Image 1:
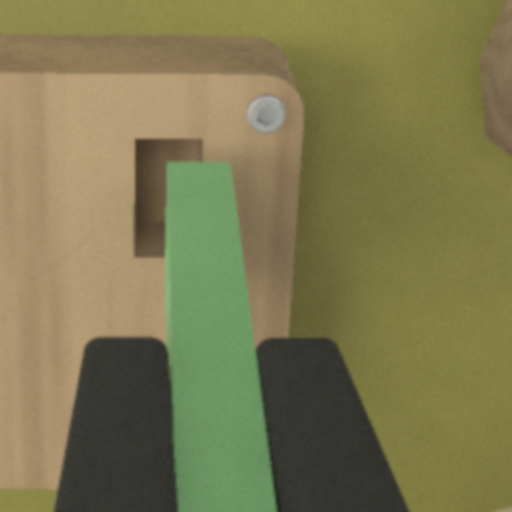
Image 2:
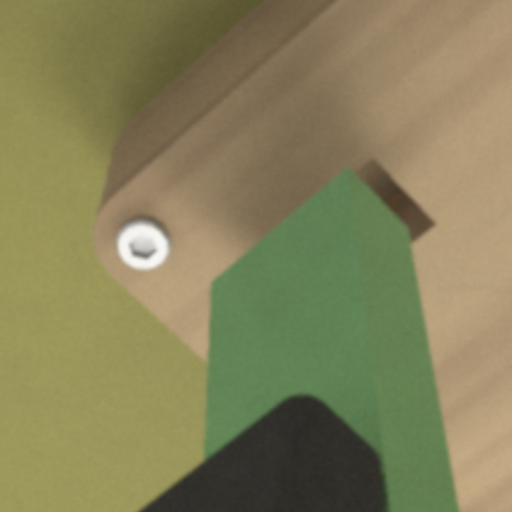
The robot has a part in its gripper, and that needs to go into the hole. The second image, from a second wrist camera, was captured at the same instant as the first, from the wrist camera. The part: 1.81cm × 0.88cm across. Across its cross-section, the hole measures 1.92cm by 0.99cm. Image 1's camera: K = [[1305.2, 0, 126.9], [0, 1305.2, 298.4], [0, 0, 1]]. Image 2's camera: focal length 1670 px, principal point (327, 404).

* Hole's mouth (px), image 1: (167, 199)
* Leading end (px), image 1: (196, 220)
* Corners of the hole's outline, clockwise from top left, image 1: (134, 138), (203, 138), (199, 258), (133, 258)
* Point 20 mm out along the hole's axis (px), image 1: (171, 258)
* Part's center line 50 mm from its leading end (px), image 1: (210, 416)
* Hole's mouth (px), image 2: (334, 248)
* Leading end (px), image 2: (308, 254)
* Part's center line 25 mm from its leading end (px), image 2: (317, 388)
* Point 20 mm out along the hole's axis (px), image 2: (336, 348)
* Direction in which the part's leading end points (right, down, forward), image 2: [-0.04, -0.53, 0.85]
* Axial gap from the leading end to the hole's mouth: 7.1 mm
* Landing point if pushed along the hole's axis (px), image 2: (308, 221)
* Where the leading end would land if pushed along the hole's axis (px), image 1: (194, 200)
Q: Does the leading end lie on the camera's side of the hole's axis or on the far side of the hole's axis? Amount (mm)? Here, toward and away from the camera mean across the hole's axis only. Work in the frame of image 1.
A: Far side, 0.5 mm
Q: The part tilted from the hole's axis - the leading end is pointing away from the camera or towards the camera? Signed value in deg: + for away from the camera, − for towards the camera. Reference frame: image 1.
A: -1
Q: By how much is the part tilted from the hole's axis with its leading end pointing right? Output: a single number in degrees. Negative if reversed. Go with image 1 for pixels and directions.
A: 1
